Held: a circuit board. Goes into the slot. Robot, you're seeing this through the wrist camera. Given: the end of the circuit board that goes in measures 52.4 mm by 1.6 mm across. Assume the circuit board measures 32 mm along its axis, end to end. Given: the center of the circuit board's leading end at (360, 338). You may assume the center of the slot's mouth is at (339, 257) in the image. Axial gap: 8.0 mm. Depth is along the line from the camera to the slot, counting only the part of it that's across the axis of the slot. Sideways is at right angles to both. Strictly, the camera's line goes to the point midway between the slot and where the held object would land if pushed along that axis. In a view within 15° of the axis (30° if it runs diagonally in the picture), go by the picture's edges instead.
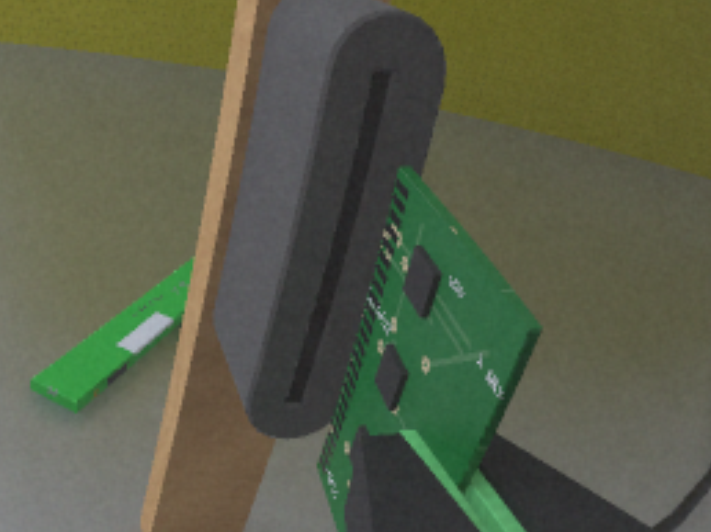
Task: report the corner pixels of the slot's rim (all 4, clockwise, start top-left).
(375, 71), (393, 74), (301, 405), (286, 405)

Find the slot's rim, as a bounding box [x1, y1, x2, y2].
[286, 71, 393, 405]

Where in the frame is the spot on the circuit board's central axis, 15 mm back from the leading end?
(397, 413)

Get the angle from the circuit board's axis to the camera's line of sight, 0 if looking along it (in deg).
45°

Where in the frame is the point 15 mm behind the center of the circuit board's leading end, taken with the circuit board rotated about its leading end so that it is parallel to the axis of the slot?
(403, 406)

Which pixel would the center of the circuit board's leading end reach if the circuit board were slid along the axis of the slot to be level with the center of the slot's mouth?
(340, 307)

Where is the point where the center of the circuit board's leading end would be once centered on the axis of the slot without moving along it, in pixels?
(360, 286)

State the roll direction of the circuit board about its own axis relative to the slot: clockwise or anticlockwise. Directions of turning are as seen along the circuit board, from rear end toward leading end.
Anticlockwise

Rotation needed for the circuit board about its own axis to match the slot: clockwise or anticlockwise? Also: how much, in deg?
Clockwise, 5°

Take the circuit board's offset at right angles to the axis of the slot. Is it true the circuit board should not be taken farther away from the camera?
Yes

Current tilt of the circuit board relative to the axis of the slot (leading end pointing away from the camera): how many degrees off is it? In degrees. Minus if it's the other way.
-2

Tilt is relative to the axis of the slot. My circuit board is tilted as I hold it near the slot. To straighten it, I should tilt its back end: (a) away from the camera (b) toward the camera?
b

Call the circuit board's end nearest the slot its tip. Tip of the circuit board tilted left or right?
Right

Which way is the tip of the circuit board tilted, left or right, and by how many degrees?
Right, 4 degrees

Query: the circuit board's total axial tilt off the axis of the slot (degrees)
5°
